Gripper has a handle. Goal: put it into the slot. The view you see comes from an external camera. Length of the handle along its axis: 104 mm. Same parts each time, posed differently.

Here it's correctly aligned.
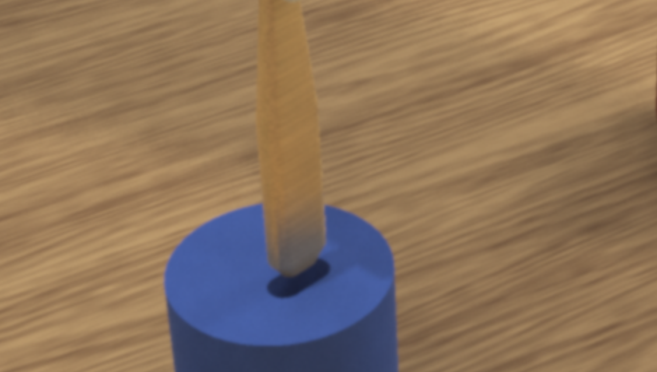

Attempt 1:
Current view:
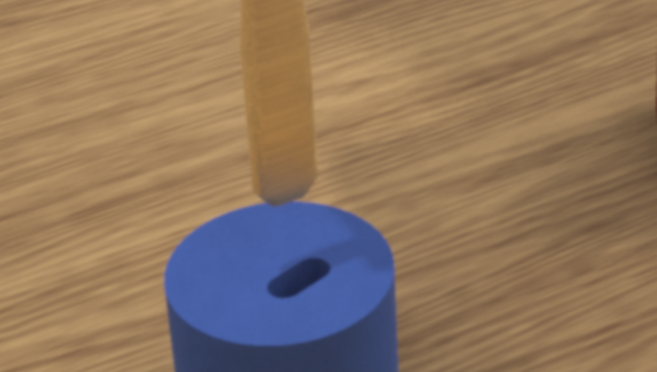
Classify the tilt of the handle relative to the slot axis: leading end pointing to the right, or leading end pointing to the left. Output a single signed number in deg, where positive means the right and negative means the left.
0
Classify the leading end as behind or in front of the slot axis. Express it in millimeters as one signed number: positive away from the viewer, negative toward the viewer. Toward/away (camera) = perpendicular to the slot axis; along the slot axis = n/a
2.2

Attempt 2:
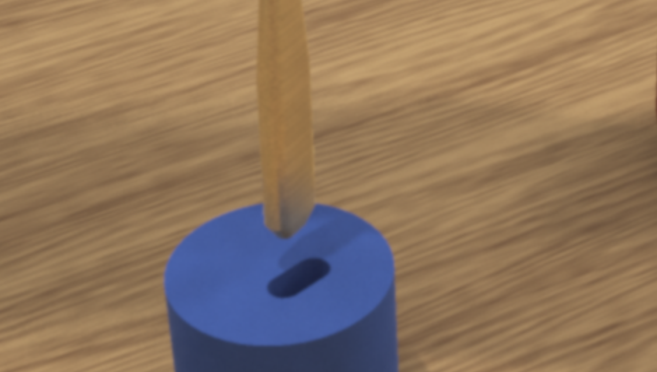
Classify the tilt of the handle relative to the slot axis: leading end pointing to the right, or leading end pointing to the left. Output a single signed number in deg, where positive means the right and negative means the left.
-1
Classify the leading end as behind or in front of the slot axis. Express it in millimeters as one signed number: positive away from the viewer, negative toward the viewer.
7.5

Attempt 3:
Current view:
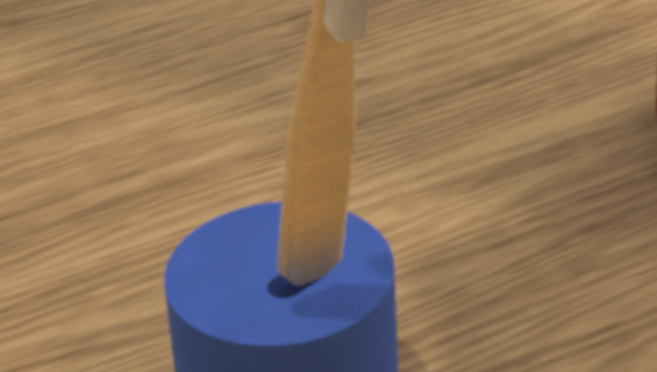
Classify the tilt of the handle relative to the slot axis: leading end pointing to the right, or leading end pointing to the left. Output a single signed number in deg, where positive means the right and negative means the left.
-6
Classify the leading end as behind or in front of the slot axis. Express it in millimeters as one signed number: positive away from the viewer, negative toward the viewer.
-8.5

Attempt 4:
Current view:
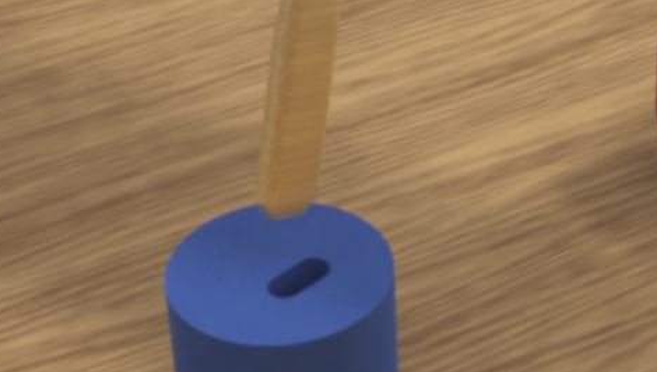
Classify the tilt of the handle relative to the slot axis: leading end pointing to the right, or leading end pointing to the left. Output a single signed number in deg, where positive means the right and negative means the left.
-10
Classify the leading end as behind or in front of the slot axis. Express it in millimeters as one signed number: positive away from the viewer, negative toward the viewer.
-2.5

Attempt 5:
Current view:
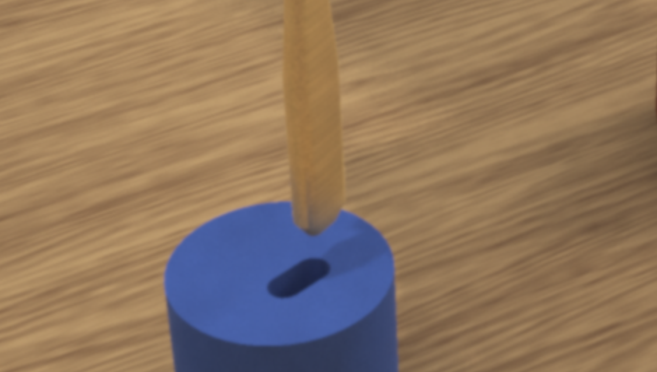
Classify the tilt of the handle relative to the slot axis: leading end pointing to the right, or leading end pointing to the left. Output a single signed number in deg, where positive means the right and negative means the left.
0
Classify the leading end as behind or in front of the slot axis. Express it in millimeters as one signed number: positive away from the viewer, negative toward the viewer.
3.8

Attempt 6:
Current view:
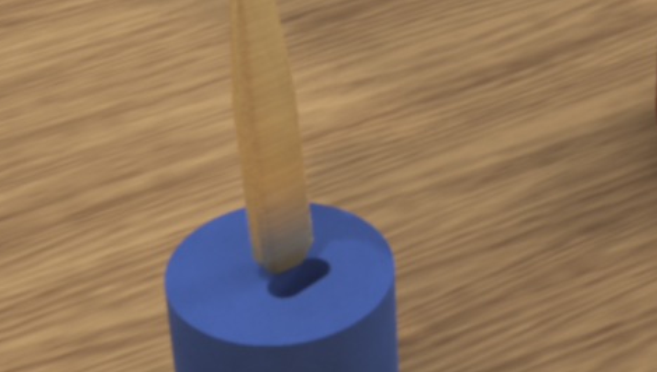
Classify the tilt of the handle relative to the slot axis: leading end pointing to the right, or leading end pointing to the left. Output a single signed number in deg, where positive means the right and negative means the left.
2
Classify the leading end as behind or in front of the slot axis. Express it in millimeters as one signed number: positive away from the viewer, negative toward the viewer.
4.0

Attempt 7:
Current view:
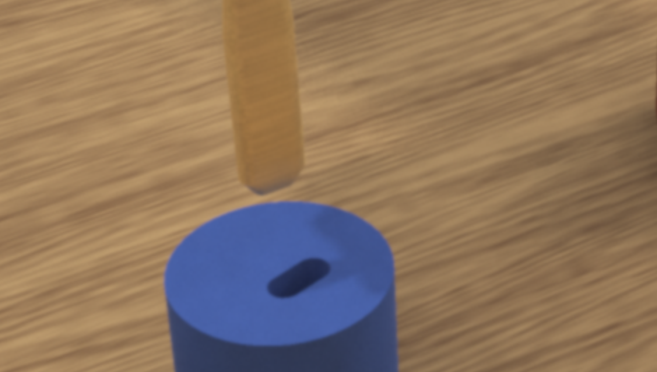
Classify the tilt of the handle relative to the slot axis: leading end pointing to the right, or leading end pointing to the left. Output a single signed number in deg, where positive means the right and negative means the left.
1
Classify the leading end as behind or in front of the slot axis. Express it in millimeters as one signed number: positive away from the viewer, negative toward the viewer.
-3.4
